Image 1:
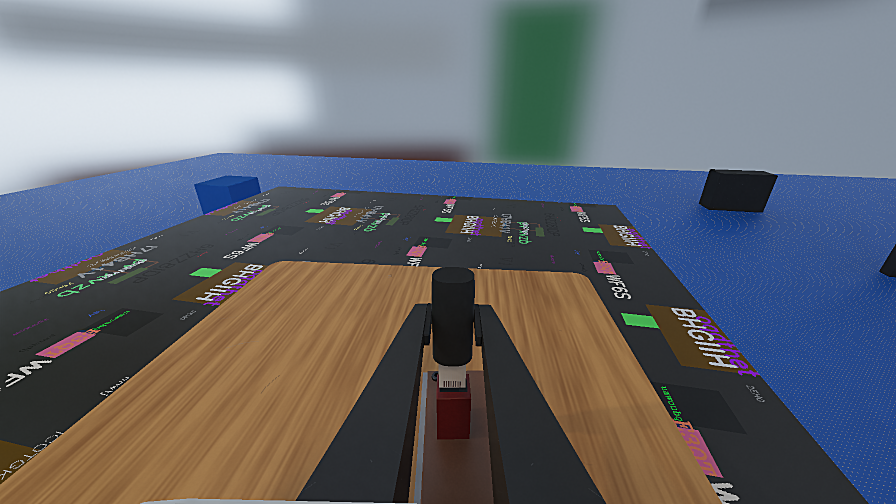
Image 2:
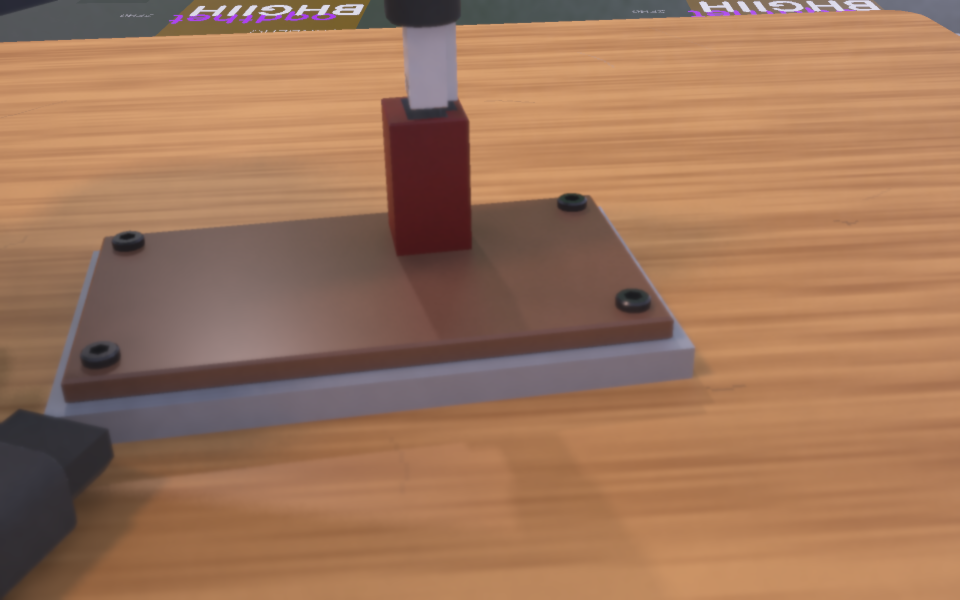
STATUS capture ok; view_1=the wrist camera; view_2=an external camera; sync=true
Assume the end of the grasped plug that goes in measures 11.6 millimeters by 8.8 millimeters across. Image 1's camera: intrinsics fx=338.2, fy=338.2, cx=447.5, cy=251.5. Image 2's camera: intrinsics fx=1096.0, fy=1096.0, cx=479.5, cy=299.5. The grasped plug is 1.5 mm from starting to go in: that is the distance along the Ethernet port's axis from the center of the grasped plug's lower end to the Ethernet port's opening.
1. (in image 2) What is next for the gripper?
Shift the grasped plug 0.6 mm nearer to the camera. Then slide it straight in.
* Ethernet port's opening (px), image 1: x=453, y=385
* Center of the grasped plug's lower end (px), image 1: x=452, y=382
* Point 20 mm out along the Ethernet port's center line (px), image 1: x=453, y=350
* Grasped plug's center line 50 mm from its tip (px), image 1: x=453, y=285
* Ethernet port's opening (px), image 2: x=423, y=107
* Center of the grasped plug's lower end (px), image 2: x=426, y=98
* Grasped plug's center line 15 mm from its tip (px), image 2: x=422, y=16
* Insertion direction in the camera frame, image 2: [0.02, 0.88, 0.48]
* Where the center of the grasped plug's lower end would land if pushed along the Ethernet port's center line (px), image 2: x=426, y=106
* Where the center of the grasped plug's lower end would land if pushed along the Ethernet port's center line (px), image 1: x=452, y=384
